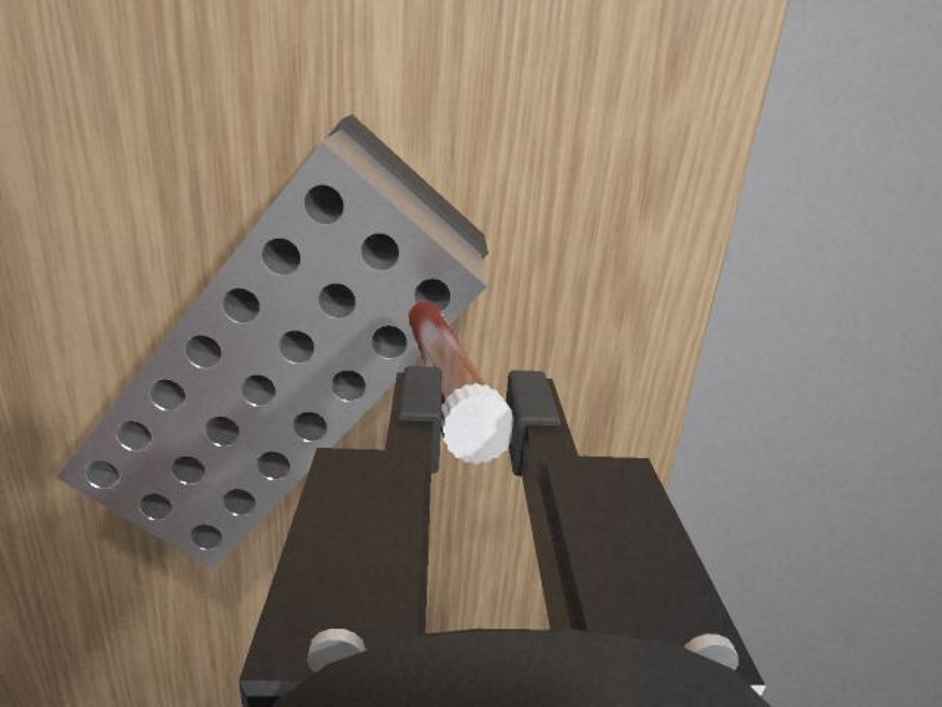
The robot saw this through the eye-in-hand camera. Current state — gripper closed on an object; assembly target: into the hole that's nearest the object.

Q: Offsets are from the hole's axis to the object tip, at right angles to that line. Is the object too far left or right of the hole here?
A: left
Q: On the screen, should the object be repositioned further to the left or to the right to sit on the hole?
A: It should be repositioned further to the right.
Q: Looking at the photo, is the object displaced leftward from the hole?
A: Yes
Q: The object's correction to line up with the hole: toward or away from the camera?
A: Away
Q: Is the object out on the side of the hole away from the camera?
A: No
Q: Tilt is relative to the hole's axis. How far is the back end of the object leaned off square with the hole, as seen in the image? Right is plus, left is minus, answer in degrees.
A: 7°
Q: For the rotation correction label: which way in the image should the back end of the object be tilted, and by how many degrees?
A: Left, 7°
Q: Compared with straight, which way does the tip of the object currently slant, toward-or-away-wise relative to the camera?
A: Away from the camera
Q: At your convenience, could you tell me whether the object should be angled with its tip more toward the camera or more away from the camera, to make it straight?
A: Toward
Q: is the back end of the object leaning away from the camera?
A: no
